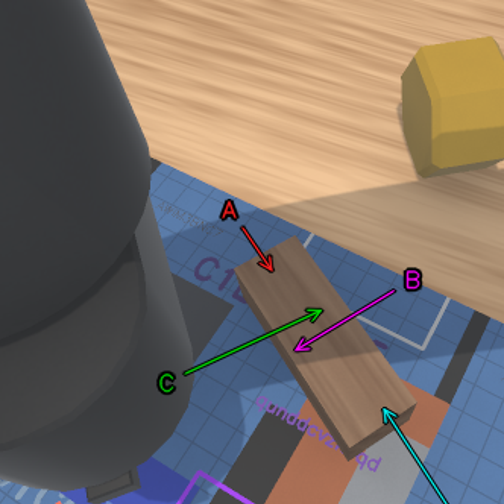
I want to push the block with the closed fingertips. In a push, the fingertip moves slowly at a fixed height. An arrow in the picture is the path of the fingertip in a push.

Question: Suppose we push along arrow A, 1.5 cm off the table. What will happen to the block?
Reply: It slides along with almost no turn.

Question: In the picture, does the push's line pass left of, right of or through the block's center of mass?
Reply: Through it

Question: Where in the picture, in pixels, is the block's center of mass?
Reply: [320, 343]

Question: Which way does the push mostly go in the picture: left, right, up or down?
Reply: down

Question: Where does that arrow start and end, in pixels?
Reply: From [242, 227] to [271, 269]
